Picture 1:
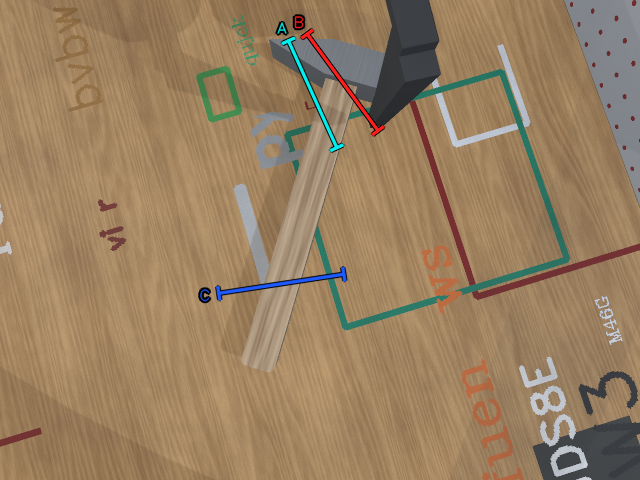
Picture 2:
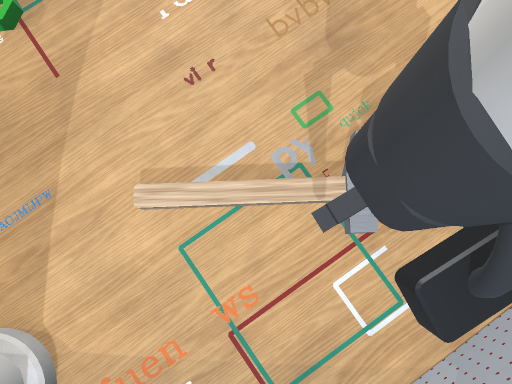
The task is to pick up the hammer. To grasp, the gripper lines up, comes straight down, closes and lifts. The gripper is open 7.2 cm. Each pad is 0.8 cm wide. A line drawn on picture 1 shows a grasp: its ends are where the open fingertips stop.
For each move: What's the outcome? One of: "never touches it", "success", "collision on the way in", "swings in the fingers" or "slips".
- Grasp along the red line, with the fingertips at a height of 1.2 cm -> success
